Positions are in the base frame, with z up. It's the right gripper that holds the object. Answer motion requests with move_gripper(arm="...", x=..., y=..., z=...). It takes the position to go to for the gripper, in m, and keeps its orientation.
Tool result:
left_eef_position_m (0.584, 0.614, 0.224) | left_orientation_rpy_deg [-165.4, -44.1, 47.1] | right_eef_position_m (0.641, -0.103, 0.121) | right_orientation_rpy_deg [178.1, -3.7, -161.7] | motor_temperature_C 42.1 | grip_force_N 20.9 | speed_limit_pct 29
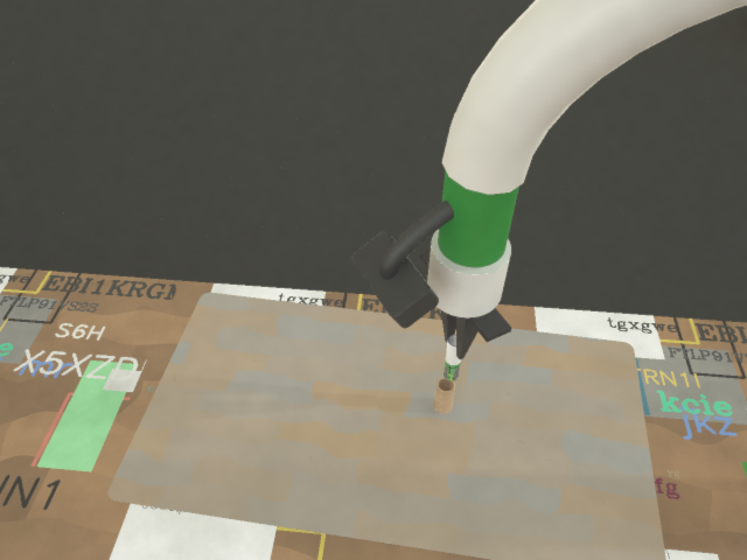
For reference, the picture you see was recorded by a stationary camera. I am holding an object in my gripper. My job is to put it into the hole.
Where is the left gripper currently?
(0.584, 0.614, 0.224)

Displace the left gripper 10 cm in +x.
move_gripper(arm="left", x=0.684, y=0.614, z=0.224)
